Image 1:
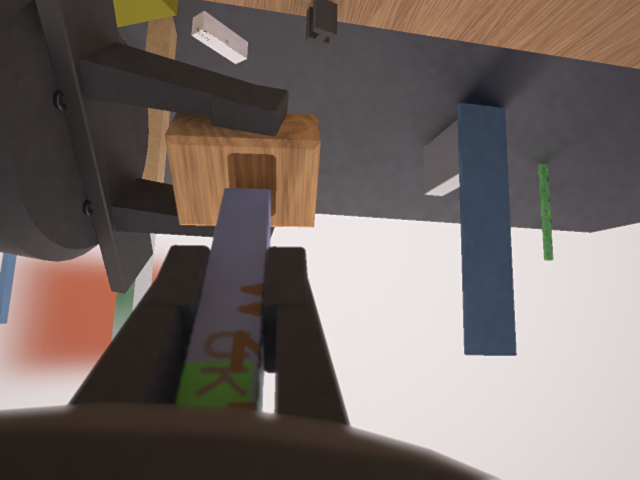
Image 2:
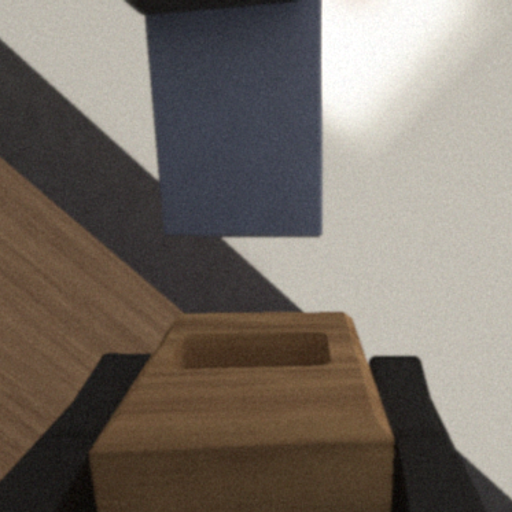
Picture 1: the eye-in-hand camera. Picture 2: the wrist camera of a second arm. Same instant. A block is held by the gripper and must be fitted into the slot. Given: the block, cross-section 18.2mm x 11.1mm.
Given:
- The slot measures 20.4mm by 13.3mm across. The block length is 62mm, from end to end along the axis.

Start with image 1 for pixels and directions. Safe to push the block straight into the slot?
Yes. It's lined up and straight, so slide it straight in.
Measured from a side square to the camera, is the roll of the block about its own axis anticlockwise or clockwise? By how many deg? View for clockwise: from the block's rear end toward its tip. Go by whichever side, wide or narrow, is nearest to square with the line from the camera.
8 degrees anticlockwise
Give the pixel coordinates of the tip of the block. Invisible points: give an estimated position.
(248, 218)
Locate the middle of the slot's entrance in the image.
(252, 186)
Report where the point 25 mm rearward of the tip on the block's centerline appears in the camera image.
(239, 288)
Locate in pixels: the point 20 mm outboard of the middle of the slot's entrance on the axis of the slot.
(247, 228)
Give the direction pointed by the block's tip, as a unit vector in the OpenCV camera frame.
[-0.06, -0.62, 0.78]
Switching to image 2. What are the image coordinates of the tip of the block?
(247, 230)
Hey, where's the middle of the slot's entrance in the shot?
(252, 348)
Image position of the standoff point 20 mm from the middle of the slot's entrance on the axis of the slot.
(246, 195)
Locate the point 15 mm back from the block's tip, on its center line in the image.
(242, 101)
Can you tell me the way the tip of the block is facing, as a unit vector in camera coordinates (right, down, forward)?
[-0.03, 0.95, 0.32]
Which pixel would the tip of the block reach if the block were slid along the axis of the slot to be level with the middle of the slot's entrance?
(252, 348)
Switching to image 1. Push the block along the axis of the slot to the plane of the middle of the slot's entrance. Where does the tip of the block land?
(252, 186)
